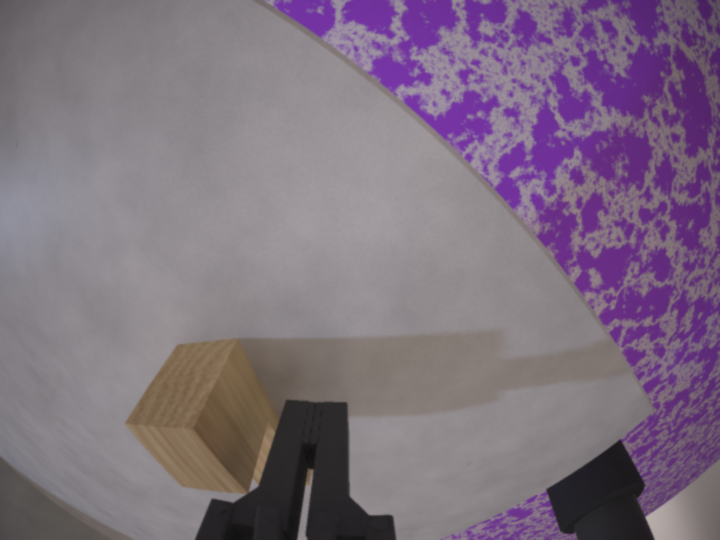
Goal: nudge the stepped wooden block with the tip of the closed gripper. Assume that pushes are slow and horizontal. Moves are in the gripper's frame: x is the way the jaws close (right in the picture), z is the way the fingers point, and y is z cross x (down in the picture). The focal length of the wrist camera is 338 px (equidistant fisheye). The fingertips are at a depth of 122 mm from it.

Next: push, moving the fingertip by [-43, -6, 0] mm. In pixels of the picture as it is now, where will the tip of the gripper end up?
[213, 398]

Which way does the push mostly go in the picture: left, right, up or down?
left

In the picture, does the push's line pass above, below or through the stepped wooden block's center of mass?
Above it

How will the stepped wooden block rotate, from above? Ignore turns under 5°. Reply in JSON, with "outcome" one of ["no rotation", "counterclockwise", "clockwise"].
{"outcome": "counterclockwise"}
